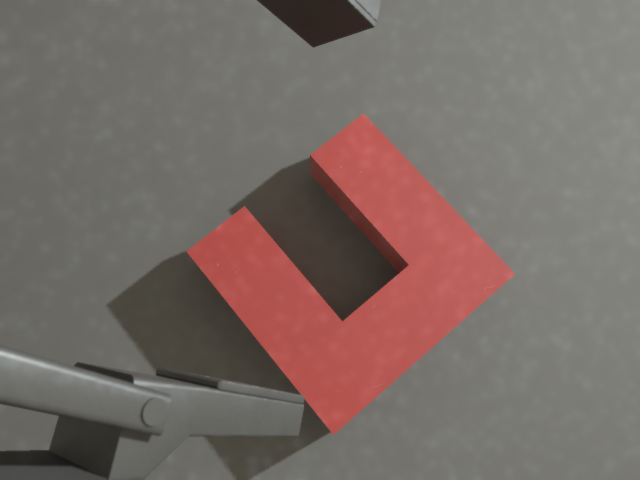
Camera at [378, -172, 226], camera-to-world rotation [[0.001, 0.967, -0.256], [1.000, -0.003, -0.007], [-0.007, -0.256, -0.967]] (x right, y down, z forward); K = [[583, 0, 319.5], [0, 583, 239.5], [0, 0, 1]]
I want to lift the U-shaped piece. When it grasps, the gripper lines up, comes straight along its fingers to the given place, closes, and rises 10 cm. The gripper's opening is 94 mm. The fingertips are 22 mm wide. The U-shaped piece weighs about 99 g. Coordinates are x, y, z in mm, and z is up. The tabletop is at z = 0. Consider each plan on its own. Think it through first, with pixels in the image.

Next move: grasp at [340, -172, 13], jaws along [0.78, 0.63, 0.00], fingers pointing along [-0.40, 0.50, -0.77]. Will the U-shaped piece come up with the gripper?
Open fingertips: [245, 194] and [406, 390]
Their height above the table: 13 mm
Way in: clear.
The fingers overlap it by 19 mm from their tips.
Width at the pads: 82 mm
Once gripped, the pads press on it head-on.
Weight: about 99 g
Center of mass: [356, 277]
The pads can hold that.
Answer: Yes

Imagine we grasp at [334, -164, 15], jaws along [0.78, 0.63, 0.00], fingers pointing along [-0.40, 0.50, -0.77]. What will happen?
Open fingertips: [266, 179] and [429, 373]
Their height above the table: 15 mm
Way in: clear.
The fingers overlap it by 16 mm from their tips.
Width at the pads: 82 mm
Once gripped, the pads press on it head-on.
Weight: about 99 g
Center of mass: [356, 277]
The pads can hold that.
Answer: It's held firmly, and lifts cleanly.

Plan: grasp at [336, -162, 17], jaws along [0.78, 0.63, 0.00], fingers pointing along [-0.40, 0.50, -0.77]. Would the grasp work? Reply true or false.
Open fingertips: [271, 182] and [436, 379]
Their height above the table: 17 mm
Way in: clear.
The fingers overlap it by 15 mm from their tips.
Width at the pads: 82 mm
Once gripped, the pads press on it head-on.
Weight: about 99 g
Center of mass: [356, 277]
The pads can hold that.
Answer: true

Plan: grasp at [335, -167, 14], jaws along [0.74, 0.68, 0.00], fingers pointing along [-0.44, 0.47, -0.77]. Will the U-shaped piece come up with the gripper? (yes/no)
Open fingertips: [253, 186] and [427, 369]
Their height above the table: 14 mm
Way in: clear.
The fingers overlap it by 18 mm from their tips.
Width at the pads: 83 mm
Once gripped, the pads press on it head-on.
Weight: about 99 g
Center of mass: [356, 277]
The pads can hold that.
Answer: yes

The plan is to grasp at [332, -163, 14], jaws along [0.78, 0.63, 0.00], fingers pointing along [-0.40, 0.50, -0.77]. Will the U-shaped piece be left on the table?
Open fingertips: [269, 176] and [430, 368]
Their height above the table: 14 mm
Way in: clear.
The fingers overlap it by 18 mm from their tips.
Width at the pads: 82 mm
Once gripped, the pads press on it head-on.
Weight: about 99 g
Center of mass: [356, 277]
The pads can hold that.
Answer: No.

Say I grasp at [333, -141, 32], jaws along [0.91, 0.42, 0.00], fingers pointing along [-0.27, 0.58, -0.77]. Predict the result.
Open fingertips: [353, 144] and [481, 388]
Their height above the table: 32 mm
Way in: clear.
Between the pads: nothing. They close 6 mm short of it.
Answer: The fingers miss it, and close on air.

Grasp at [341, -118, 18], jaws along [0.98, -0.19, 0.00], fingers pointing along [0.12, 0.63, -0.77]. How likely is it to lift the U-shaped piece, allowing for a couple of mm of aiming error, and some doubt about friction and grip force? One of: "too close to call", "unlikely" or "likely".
Open fingertips: [455, 423] and [486, 169]
Their height above the table: 18 mm
Way in: clear.
The fingers overlap it by 13 mm from their tips.
They meet a corner or a slope.
That's too steep for friction to hold.
Answer: unlikely
